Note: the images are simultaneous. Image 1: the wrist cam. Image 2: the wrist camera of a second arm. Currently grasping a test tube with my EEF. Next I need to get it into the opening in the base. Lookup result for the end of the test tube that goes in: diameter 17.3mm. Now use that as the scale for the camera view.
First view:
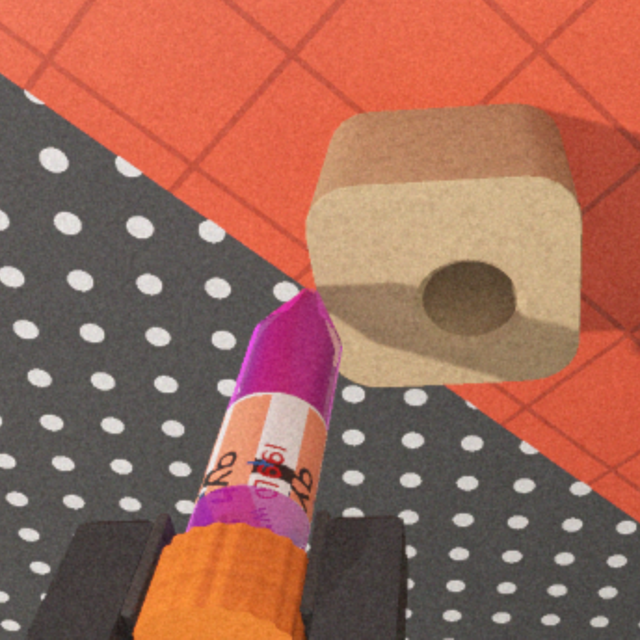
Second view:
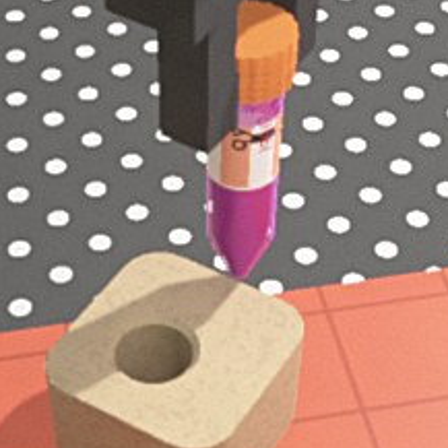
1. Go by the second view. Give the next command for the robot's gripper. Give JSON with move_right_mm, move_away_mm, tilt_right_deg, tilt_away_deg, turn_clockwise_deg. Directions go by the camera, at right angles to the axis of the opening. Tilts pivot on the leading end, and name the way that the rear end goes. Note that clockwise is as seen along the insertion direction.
{"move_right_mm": -21.9, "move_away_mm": -25.6, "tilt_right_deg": 0, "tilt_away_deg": 0, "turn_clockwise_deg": 0}
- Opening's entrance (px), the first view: x=470, y=305
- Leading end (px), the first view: x=309, y=296
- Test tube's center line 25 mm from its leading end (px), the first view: x=287, y=381
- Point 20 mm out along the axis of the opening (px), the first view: x=472, y=371
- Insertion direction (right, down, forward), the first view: [0.00, -0.51, 0.86]
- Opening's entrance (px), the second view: x=153, y=349
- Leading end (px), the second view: x=238, y=273
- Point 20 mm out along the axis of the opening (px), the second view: x=151, y=293
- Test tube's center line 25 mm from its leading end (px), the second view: x=241, y=201
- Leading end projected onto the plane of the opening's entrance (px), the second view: x=238, y=276
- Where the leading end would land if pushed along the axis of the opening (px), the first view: x=310, y=292
